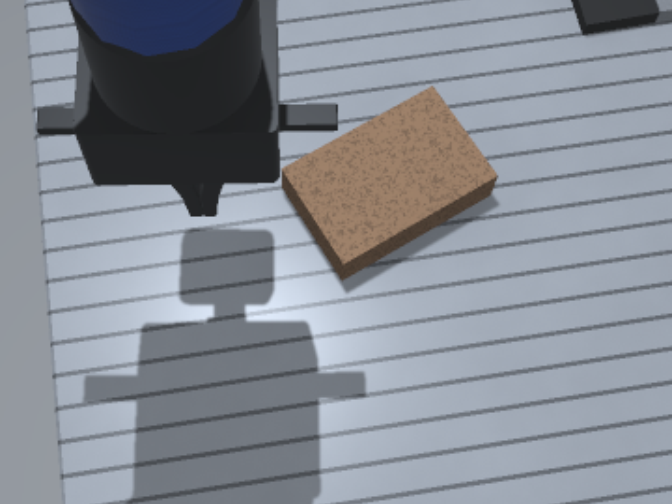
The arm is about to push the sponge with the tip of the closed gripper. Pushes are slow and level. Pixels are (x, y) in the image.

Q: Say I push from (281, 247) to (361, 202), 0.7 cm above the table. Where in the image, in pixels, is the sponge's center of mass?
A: (387, 182)

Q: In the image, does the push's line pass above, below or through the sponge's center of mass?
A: Through it

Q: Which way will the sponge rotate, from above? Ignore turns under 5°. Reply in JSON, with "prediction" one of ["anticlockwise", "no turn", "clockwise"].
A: {"prediction": "no turn"}
